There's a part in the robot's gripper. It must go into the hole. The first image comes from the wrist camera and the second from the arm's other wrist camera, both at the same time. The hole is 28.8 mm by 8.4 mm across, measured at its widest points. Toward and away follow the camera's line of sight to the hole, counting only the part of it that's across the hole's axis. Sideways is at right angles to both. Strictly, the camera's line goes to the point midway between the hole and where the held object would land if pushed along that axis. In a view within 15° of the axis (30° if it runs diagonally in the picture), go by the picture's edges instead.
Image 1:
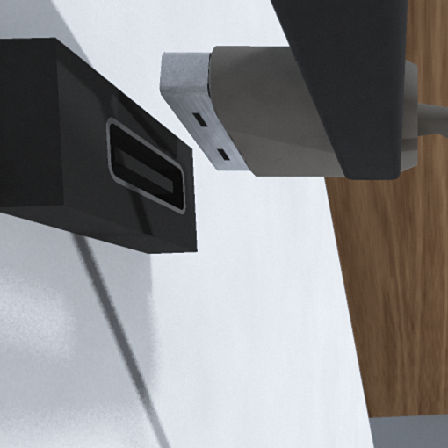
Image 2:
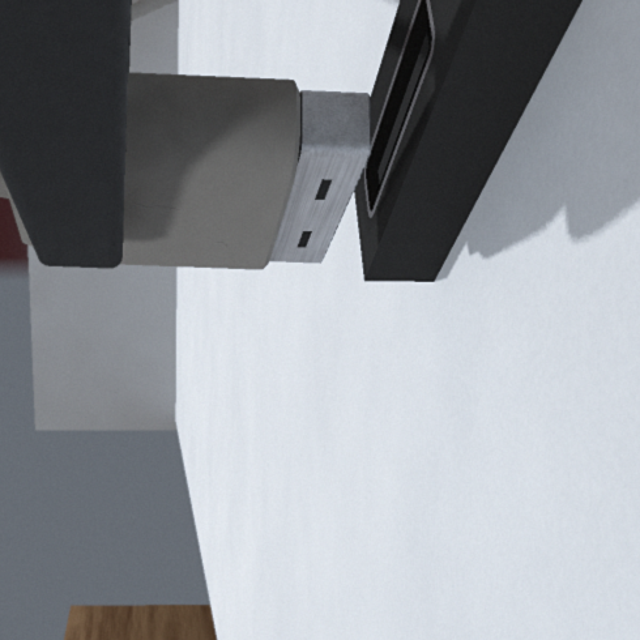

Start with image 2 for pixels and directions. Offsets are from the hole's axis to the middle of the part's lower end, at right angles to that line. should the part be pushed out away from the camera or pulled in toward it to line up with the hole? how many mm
pushed out away from the camera, 5.5 mm
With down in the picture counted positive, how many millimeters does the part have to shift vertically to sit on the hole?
-8.7 mm
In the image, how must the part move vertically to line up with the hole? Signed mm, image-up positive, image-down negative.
+8.7 mm
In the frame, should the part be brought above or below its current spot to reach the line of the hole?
Above
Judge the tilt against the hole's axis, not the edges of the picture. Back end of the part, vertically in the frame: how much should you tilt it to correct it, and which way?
2°, down
